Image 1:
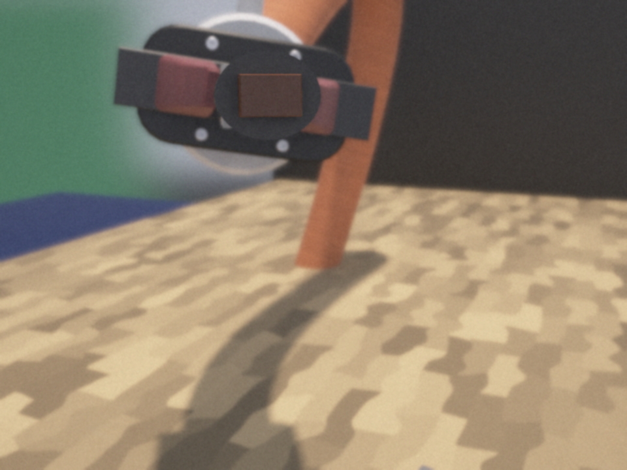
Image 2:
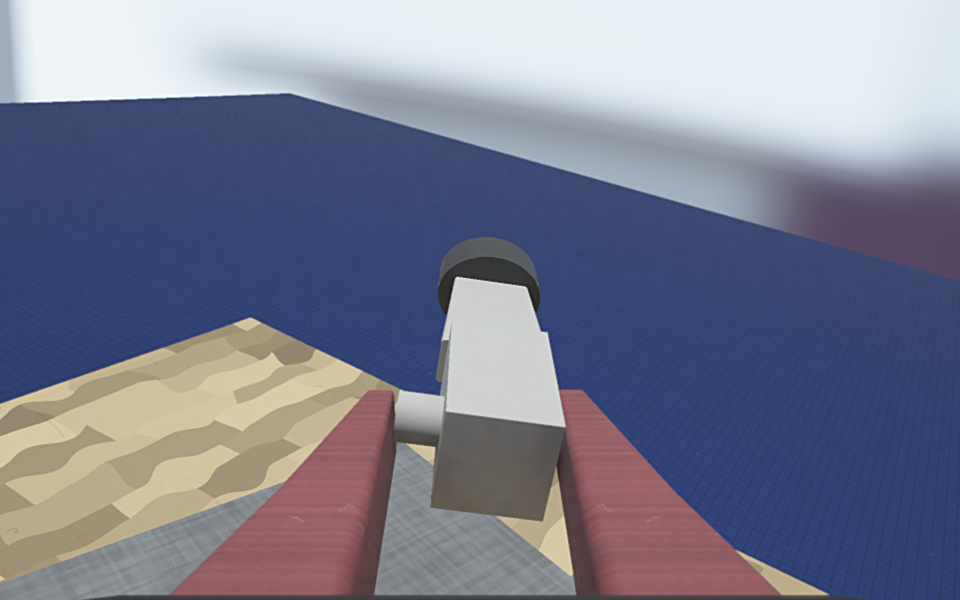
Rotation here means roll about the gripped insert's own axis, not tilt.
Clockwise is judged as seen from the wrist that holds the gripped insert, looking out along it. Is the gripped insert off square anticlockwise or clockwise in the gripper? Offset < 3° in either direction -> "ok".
clockwise

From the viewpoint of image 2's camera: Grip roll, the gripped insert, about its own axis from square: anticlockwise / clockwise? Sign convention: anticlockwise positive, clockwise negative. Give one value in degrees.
-9
